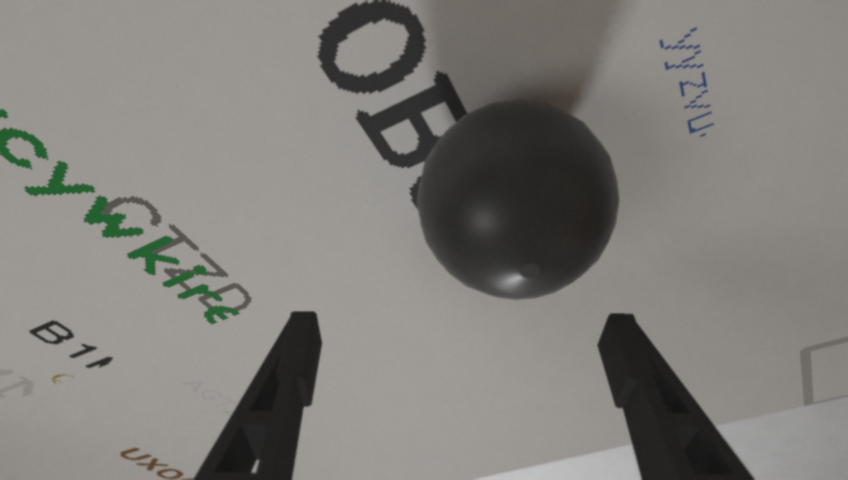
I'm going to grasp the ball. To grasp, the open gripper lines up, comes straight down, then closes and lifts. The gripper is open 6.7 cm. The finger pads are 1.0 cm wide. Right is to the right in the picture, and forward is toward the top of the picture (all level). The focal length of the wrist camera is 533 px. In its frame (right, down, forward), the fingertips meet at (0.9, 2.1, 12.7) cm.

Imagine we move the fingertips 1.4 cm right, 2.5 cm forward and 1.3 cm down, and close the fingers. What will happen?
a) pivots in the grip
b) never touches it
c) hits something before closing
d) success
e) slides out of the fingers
d

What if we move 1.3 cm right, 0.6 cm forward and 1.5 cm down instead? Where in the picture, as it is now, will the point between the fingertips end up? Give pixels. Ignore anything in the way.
(512, 266)

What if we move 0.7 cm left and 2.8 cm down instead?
(429, 247)

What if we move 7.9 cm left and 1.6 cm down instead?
(154, 279)

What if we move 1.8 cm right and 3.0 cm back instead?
(522, 395)

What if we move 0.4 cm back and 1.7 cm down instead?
(457, 287)
